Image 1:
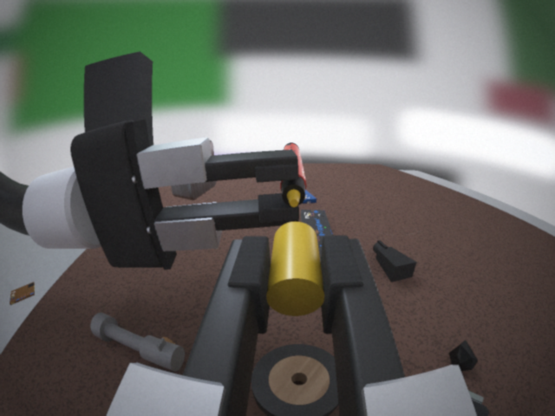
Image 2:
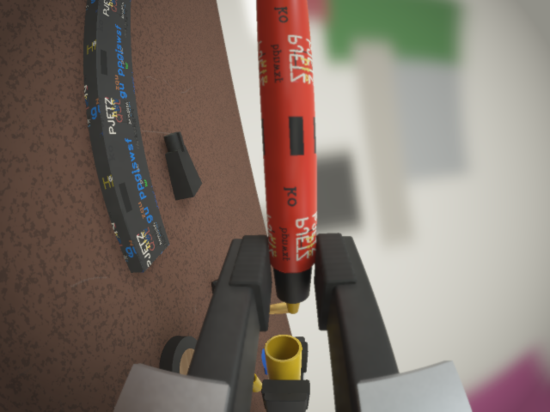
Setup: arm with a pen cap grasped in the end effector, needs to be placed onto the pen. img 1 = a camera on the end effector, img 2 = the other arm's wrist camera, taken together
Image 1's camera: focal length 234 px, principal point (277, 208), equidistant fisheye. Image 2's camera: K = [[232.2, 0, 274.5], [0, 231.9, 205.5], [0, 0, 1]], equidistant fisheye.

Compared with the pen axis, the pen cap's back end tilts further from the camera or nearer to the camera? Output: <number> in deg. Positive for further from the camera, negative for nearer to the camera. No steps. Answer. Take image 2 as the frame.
-1
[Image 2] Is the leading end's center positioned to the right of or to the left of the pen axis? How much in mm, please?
5 mm left
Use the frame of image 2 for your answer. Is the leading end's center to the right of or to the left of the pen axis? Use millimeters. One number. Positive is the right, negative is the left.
-5
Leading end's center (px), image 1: (295, 239)
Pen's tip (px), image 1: (294, 203)
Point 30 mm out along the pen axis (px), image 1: (295, 235)
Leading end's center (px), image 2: (283, 347)
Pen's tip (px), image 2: (293, 310)
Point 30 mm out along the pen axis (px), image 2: (293, 352)
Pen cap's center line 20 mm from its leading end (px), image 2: (283, 368)
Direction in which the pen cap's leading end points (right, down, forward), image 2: [-0.05, -0.95, -0.29]
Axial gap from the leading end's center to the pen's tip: 26 mm
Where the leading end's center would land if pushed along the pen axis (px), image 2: (281, 310)
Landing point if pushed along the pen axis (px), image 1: (294, 211)
